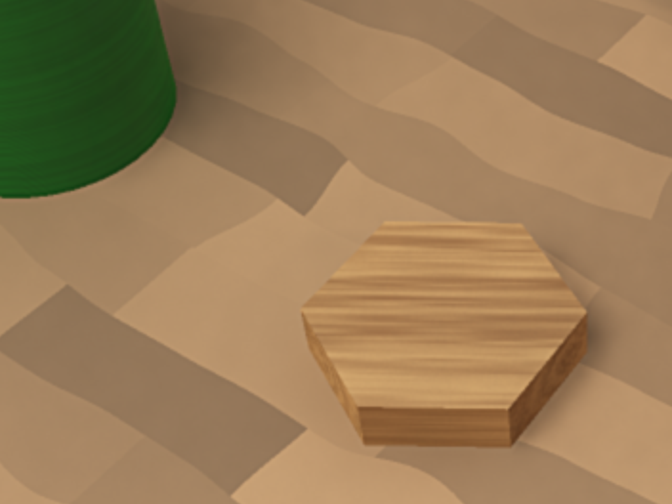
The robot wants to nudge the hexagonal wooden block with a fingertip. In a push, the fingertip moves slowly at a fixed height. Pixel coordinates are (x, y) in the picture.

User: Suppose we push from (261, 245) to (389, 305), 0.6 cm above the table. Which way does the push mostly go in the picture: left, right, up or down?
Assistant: right

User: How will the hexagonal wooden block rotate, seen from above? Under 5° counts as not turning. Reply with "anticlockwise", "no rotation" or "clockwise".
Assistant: no rotation
